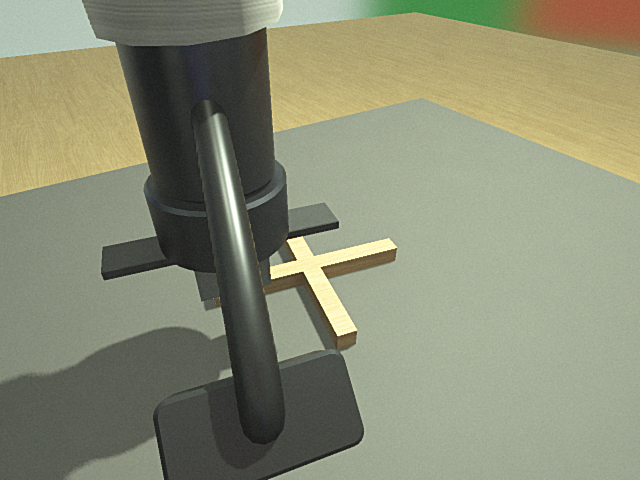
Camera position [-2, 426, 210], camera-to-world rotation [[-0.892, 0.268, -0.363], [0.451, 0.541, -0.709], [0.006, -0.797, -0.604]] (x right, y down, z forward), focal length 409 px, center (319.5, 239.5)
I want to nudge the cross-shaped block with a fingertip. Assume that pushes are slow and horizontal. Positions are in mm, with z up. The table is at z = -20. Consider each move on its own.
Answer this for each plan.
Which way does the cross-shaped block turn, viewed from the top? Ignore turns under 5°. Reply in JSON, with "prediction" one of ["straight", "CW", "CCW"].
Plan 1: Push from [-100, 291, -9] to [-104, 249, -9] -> {"prediction": "straight"}
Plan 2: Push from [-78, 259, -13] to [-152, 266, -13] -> {"prediction": "CCW"}
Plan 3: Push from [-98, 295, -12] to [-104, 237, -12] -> {"prediction": "straight"}
